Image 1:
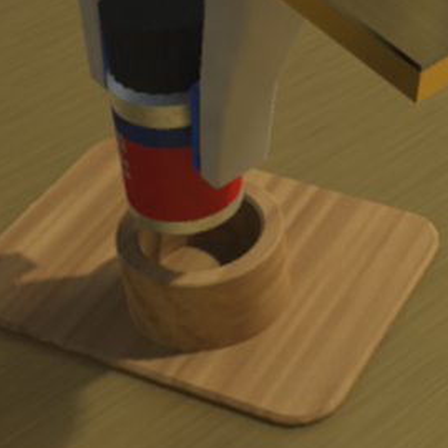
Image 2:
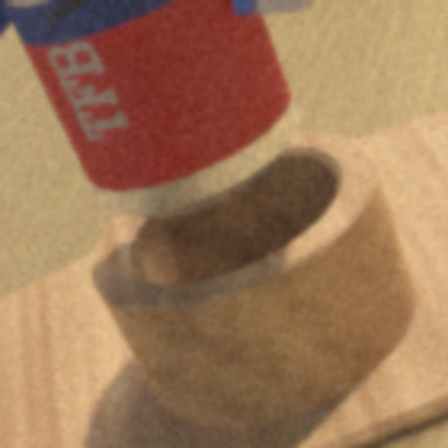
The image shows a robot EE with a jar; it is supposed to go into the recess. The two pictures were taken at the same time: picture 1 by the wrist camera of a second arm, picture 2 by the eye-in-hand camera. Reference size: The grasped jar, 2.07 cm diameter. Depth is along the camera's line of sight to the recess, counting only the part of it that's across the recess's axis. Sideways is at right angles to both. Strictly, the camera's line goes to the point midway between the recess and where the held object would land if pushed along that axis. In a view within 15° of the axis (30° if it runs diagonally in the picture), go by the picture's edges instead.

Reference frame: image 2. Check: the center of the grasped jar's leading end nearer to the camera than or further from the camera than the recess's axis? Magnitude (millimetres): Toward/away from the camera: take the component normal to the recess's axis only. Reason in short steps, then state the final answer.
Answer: Image 2: bottom at (202, 169), recess at (228, 210)
Image 1: bottom at (186, 204), recess at (199, 226)
Let g be the gap along the axis, d the offset away from image 2's camera, and s the offset to the right in image 2
s ≈ -0.7 mm
In image 2 it looks 5.0 mm out along the axis: 0.88 g + 0.48 d = 5.0
In image 1 it looks -1.6 mm across the axis (right is positive): 0.57 d + 0.82 s = -1.6
Solving: g = 6.7 mm, d = -1.8 mm
Answer: 1.8 mm nearer
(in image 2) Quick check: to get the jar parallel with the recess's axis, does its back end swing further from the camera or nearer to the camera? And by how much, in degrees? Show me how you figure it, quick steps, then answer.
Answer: If it were straight, the jar would be seen about 64° from end-on
It's seen about 65° from end-on
Its back end leans 65 - 64 = 1° further from the camera, so its bottom points nearer to the camera
Answer: 1° nearer
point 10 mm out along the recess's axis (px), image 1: (193, 185)
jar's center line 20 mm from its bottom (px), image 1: (175, 116)
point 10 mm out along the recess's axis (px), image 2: (194, 132)
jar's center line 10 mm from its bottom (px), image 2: (168, 85)
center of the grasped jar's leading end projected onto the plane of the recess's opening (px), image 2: (225, 220)
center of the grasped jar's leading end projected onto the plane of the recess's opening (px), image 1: (191, 232)
